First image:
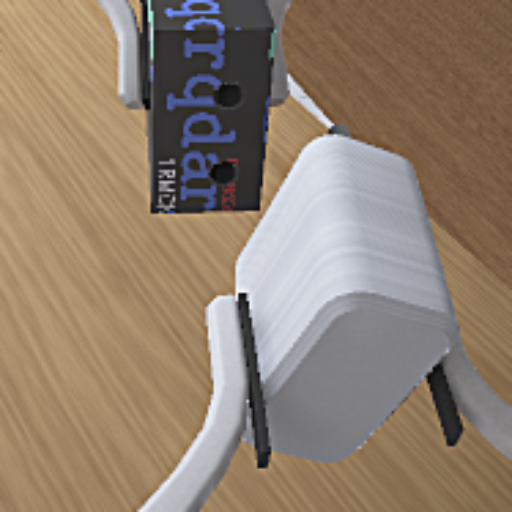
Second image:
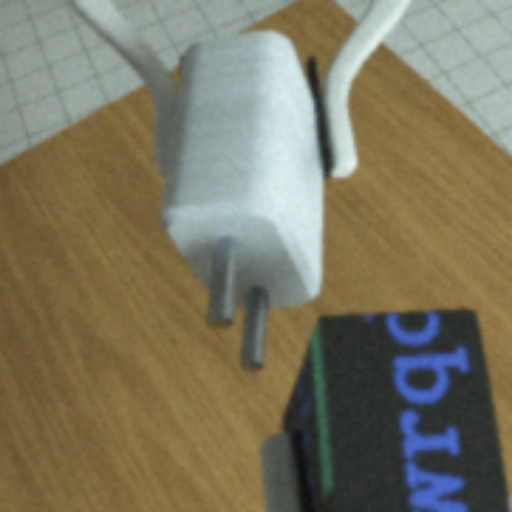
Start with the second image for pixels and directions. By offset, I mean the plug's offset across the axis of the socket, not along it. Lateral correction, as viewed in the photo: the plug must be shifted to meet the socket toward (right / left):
Right
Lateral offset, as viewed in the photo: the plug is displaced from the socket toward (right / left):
Left
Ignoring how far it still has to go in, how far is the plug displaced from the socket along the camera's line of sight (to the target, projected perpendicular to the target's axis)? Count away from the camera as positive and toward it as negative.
+1.3 mm
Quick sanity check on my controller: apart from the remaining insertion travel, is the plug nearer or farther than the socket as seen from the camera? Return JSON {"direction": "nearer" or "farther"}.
{"direction": "farther"}
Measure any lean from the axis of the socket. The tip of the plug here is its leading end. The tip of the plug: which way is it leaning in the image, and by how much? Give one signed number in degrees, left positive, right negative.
7°
